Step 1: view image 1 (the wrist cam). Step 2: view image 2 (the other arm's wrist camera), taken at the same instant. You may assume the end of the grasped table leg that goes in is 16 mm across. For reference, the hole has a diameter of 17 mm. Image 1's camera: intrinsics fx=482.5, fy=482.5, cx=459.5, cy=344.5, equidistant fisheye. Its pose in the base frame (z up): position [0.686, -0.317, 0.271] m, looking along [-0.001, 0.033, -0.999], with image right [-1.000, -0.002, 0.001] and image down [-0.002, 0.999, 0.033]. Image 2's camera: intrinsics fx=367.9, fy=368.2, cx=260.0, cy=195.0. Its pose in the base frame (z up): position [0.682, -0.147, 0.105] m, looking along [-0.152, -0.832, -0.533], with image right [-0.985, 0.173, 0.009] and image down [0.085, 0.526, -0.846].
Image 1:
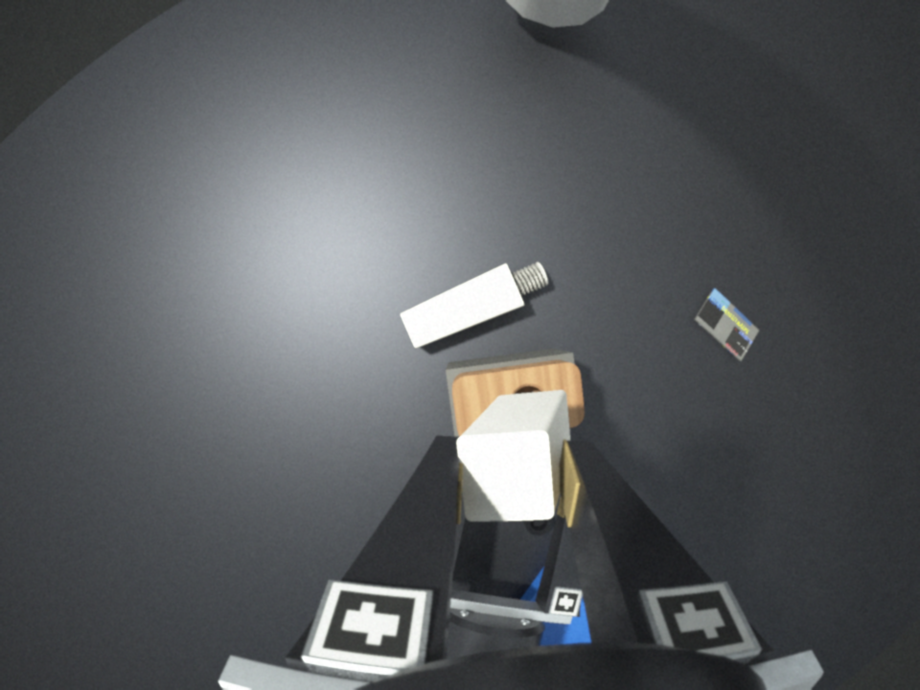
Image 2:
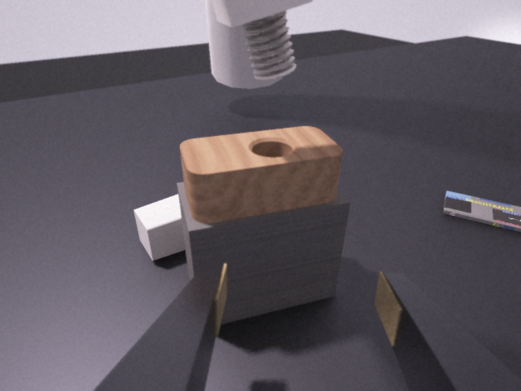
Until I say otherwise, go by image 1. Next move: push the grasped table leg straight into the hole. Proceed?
No. Tilt the grasped table leg's back end 14° right, pivoting on its tip. Move the grasped table leg 1.9 mm toward the top of the picture. Then slide it straight in.
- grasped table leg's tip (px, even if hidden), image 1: [538, 418]
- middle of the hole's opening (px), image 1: [529, 403]
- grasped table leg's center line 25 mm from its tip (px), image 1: [532, 429]
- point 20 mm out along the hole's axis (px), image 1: [535, 410]
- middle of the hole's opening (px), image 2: [272, 146]
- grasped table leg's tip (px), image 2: [275, 72]
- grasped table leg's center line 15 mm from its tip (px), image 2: [265, 28]
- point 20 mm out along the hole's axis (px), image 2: [273, 98]
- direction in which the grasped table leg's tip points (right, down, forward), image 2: [0.24, 0.81, 0.54]
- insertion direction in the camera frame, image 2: [-0.01, 0.85, 0.53]
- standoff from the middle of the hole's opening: 30.0 mm
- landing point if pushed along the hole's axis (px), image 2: [273, 148]
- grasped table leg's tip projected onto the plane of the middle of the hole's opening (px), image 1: [528, 407]
